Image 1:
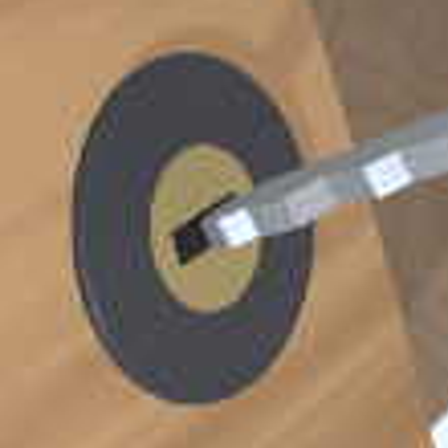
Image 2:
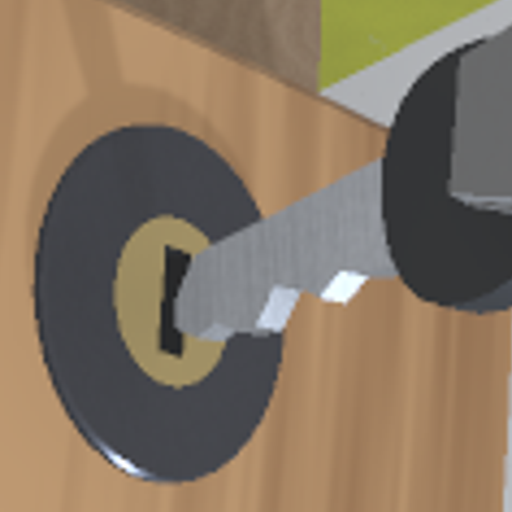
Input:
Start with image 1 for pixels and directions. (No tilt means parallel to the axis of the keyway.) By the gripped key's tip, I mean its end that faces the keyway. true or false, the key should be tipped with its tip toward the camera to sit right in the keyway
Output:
false
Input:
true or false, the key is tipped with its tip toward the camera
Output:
true
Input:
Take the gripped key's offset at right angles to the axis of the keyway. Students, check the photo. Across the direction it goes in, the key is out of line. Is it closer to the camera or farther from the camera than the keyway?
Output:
Closer
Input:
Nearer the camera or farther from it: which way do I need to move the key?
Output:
Farther from it.
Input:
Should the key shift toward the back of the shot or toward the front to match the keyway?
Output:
Toward the back
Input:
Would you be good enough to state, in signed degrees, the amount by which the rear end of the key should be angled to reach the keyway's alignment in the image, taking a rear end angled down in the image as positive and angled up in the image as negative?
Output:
+14°
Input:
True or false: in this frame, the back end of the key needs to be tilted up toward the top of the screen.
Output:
False
